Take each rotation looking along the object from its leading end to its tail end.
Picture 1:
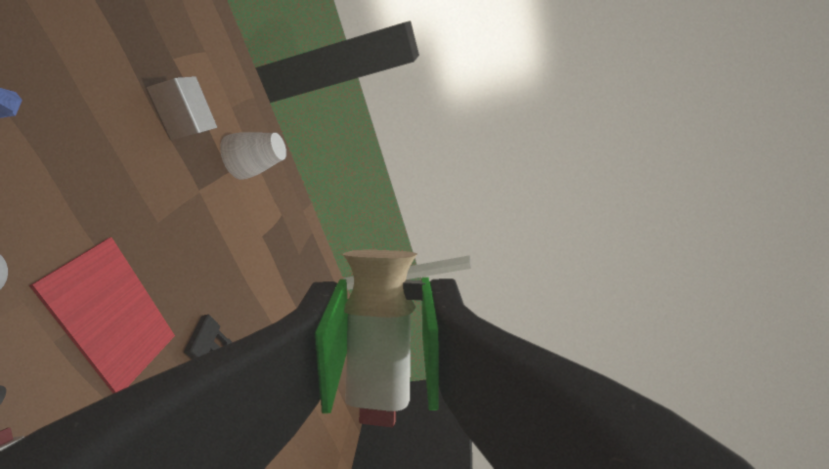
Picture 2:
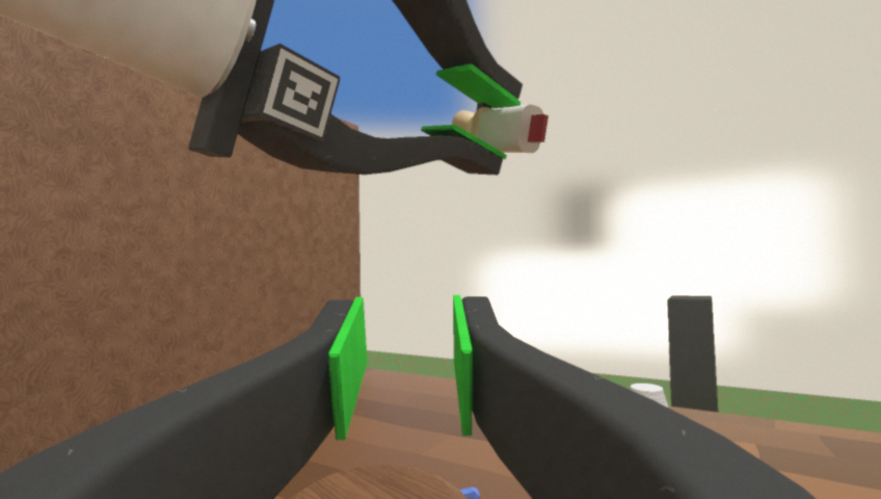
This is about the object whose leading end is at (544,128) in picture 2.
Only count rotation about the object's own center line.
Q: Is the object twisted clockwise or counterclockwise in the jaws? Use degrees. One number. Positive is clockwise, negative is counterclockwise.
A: -11
